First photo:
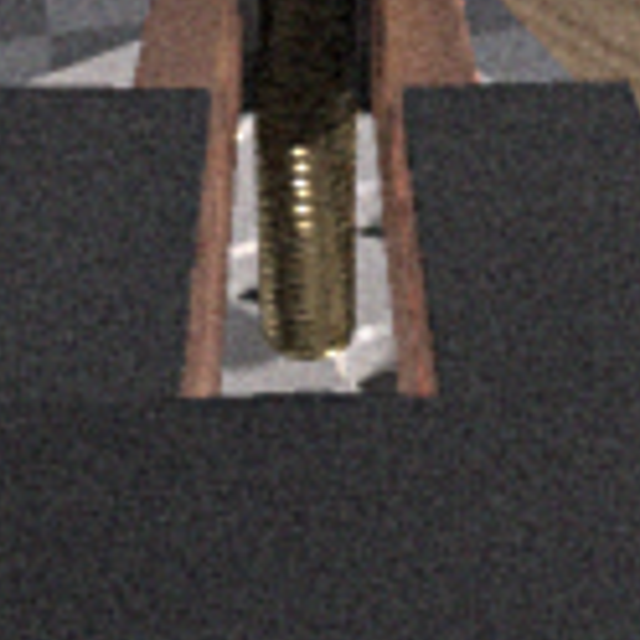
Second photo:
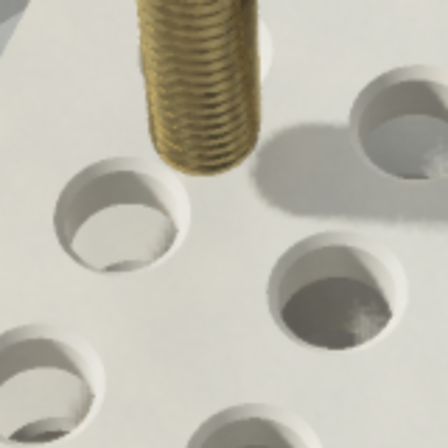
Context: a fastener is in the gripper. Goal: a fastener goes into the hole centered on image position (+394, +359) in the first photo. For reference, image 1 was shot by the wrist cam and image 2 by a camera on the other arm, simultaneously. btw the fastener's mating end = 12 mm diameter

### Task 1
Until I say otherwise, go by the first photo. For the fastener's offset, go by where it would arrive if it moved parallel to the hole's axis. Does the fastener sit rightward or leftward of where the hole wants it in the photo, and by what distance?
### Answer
Leftward, 10.8 mm
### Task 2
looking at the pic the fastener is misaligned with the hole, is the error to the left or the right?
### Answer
to the left
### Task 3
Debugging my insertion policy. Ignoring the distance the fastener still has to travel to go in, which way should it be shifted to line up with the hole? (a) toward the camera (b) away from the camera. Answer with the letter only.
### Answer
b
